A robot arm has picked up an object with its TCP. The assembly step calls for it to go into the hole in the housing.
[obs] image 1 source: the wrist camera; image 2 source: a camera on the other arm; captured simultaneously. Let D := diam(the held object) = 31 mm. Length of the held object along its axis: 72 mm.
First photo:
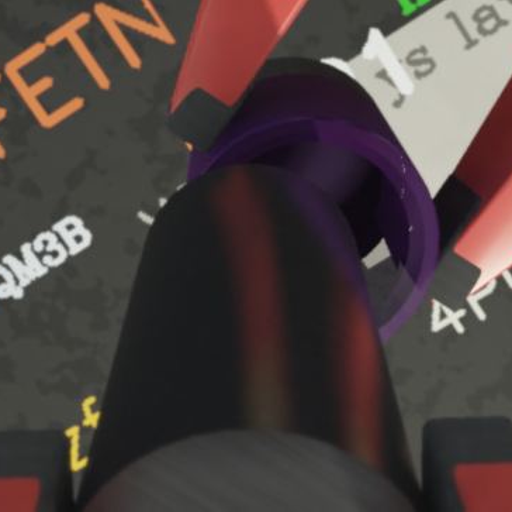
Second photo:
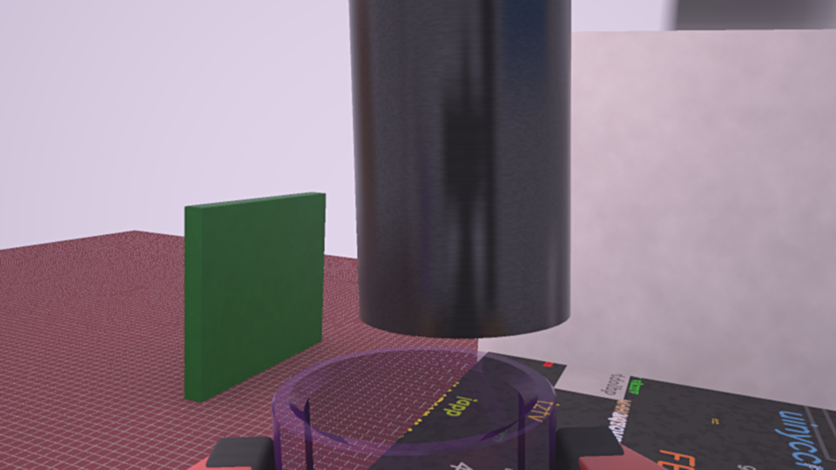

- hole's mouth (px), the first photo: [309, 245]
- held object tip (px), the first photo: [250, 267]
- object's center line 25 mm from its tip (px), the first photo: [250, 344]
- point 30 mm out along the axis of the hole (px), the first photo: [325, 324]
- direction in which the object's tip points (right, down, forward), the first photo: [0.00, -0.25, 0.97]
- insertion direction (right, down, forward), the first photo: [-0.02, -0.23, 0.97]
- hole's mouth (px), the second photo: [413, 388]
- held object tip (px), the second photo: [463, 311]
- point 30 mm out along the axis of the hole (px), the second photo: [408, 178]
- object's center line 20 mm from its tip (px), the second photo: [461, 175]
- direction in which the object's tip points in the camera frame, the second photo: [0.02, 0.99, 0.11]
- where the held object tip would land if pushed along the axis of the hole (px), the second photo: [464, 374]
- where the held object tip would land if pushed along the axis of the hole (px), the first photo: [249, 244]
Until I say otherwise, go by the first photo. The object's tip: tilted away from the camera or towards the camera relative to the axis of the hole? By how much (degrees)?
1 degree towards
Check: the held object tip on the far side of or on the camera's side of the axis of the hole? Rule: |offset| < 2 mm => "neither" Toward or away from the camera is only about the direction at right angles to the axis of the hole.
neither
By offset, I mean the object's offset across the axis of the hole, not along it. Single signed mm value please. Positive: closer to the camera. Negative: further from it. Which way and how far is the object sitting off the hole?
1.3
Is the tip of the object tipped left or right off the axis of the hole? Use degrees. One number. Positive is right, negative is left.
1
